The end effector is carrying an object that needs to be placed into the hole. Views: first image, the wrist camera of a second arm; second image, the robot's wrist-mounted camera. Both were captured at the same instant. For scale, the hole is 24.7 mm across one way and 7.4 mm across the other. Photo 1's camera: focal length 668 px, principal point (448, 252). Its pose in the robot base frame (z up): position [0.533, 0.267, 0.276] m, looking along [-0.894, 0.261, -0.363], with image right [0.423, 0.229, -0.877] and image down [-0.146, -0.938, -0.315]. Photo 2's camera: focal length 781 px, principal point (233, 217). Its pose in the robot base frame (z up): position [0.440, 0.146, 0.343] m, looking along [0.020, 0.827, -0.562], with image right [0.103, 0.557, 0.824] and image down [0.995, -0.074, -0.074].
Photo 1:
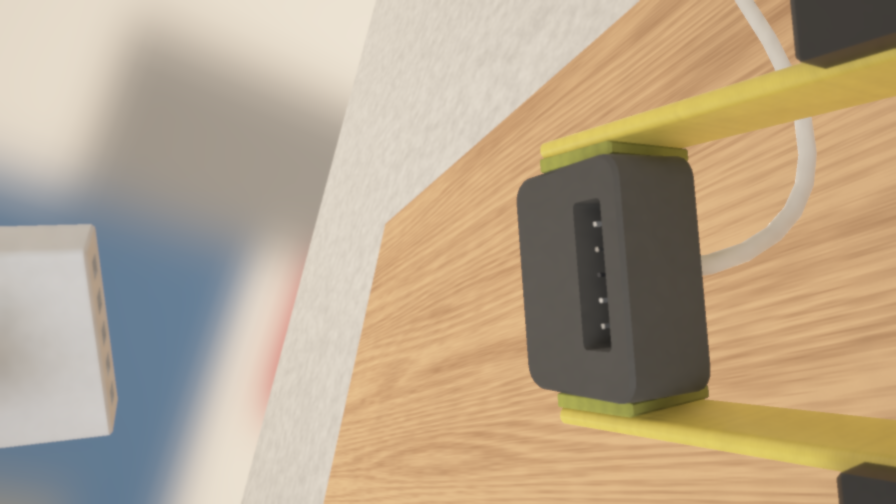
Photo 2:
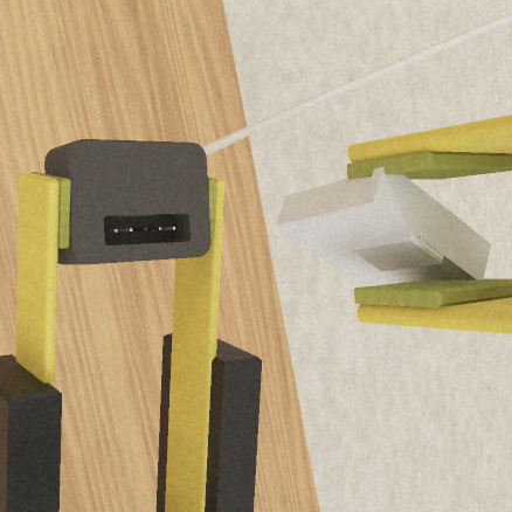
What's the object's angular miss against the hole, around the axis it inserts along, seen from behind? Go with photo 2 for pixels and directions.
31.6 degrees clockwise

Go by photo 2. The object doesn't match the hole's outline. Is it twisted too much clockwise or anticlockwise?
clockwise
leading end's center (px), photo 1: (103, 333)

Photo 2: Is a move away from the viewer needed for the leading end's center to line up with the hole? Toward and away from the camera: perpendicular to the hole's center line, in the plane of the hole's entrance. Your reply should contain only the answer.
yes

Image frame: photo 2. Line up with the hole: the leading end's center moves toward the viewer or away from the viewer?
away
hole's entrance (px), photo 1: (591, 275)
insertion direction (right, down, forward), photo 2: [-0.57, 0.05, 0.82]
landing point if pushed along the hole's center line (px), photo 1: (615, 292)
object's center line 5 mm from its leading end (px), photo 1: (52, 337)
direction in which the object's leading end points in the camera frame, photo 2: [-0.57, 0.15, 0.81]
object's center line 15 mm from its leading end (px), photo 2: (391, 232)
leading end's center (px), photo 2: (329, 244)
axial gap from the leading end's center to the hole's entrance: 7.1 cm
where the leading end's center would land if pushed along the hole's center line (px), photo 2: (139, 251)

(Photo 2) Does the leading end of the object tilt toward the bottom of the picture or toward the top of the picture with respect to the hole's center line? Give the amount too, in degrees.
5.7 degrees down

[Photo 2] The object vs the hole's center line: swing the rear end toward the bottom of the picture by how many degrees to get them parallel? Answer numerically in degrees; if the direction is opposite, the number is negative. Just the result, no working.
5.7
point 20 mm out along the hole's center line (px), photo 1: (483, 282)

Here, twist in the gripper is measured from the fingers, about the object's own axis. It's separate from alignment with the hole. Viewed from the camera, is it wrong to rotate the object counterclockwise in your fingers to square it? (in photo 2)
No

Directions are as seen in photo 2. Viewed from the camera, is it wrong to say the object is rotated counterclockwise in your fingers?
Yes
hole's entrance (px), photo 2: (148, 228)
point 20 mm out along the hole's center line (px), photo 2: (190, 225)
